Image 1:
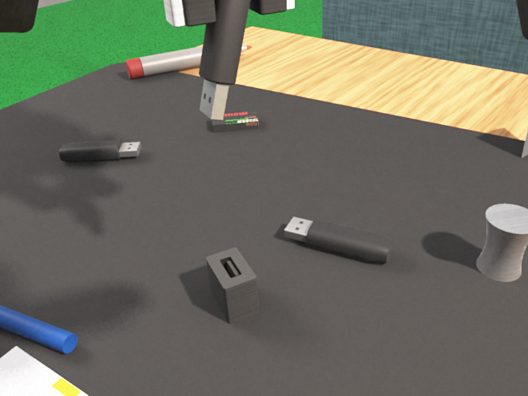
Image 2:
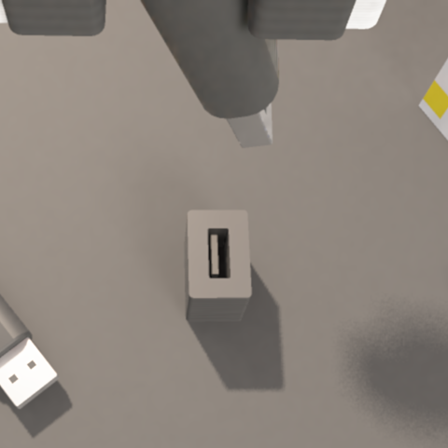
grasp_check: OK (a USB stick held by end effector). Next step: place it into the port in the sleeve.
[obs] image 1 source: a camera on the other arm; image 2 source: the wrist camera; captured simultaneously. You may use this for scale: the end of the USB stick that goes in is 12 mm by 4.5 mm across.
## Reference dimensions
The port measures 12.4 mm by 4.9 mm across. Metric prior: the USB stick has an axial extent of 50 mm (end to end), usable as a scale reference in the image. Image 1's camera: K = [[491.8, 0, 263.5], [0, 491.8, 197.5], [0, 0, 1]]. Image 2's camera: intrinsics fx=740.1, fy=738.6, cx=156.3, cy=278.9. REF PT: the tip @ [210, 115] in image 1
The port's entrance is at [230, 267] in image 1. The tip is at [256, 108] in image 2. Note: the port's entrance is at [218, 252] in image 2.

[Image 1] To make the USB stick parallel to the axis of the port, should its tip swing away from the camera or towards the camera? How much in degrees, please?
away, 11°
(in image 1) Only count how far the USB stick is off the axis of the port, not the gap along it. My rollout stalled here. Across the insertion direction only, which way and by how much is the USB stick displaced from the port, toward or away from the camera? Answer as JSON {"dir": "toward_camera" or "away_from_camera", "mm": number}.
{"dir": "away_from_camera", "mm": 2.8}
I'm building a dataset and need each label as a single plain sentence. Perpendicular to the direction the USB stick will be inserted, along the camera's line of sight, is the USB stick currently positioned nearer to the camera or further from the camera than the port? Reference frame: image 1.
It is positioned further from the camera.
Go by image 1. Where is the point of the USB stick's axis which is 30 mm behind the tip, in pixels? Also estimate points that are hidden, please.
[226, 23]
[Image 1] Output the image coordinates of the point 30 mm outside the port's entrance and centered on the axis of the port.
[223, 207]
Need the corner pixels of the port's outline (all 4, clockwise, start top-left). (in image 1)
[219, 260], [230, 256], [242, 274], [230, 278]
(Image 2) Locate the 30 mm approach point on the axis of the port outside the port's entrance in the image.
[231, 197]
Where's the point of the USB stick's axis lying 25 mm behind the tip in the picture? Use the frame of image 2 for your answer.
[214, 13]
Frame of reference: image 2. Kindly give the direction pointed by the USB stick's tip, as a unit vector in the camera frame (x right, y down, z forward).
[0.31, 0.21, 0.93]
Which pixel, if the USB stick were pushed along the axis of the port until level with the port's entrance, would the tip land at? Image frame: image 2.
[218, 264]
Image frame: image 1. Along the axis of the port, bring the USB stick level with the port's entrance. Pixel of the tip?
[228, 262]
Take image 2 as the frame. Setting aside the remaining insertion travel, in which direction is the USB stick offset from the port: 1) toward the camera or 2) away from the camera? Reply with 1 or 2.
1
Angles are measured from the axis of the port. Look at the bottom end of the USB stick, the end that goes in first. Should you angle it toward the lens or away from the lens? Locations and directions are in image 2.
toward
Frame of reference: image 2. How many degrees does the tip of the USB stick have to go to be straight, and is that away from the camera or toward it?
10°, toward the camera
